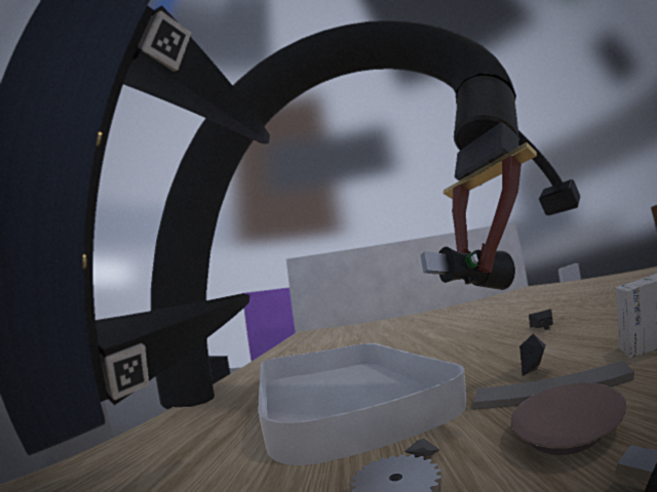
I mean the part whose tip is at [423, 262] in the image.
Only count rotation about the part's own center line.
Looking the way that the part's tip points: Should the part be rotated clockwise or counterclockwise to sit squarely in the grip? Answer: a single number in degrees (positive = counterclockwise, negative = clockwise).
18
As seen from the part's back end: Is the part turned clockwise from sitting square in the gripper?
Yes
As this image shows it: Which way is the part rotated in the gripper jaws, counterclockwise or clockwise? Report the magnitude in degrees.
Counterclockwise, 18°
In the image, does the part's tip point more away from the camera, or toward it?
Toward
